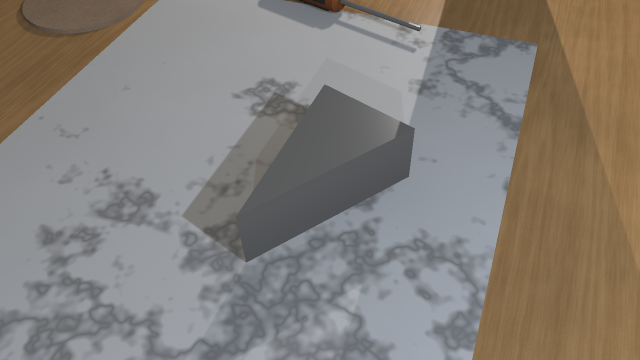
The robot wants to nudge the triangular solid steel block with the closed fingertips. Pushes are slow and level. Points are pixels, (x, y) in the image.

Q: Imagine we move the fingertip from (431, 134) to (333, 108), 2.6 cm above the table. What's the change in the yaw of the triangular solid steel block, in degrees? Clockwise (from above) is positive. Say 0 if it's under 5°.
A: -12
